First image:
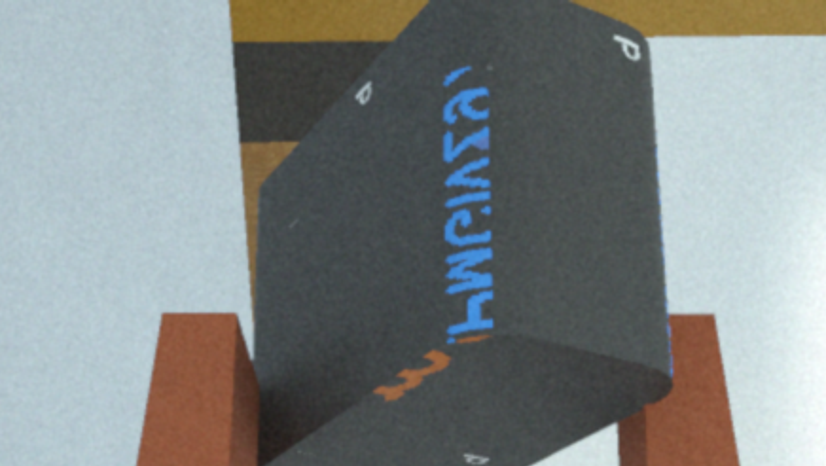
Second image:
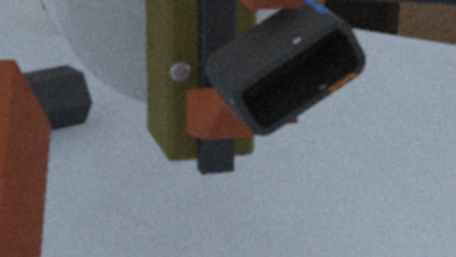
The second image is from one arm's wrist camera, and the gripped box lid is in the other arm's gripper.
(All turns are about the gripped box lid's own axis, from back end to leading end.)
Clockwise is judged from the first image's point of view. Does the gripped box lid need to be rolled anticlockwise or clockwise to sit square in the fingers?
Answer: anticlockwise
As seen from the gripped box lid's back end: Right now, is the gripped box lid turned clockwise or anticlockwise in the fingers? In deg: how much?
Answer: clockwise, 30.8 degrees
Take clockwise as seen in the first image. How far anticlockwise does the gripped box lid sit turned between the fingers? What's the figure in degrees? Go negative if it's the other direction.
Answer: -30.8
